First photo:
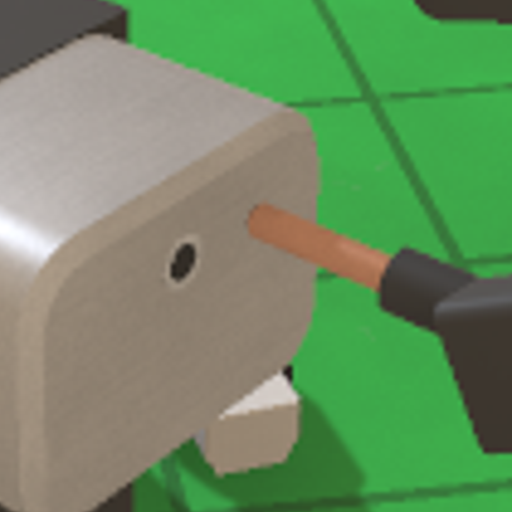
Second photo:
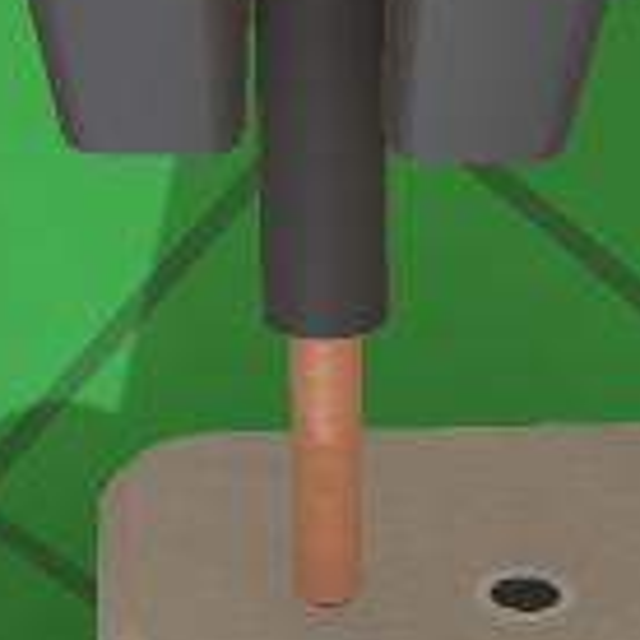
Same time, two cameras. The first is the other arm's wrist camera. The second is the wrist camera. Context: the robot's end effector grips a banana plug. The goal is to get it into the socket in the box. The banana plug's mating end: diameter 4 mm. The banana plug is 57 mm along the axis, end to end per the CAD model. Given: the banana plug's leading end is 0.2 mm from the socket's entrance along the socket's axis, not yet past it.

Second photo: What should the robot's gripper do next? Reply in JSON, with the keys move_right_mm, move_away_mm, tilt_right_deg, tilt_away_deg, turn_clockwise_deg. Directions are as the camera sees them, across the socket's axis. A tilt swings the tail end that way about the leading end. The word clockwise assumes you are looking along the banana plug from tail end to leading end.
{"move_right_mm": 11.7, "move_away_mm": 1.7, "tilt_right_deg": 2, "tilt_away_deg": -1, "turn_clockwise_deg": 0}
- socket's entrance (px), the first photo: x=183, y=262
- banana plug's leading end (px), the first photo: x=254, y=217
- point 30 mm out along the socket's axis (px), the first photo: x=424, y=372
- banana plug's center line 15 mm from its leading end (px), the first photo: x=372, y=268
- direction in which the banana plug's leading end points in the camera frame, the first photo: [-0.76, -0.28, 0.59]
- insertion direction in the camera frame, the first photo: [-0.74, -0.27, 0.62]
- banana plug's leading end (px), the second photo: x=328, y=596
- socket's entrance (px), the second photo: x=524, y=594
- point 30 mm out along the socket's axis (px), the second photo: x=555, y=117
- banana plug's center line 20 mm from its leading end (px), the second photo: x=324, y=282
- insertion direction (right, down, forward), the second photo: [0.00, 0.96, 0.30]
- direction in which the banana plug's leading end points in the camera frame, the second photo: [0.04, 0.96, 0.27]
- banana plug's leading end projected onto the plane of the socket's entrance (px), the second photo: x=328, y=599
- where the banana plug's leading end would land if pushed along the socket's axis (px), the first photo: x=252, y=217
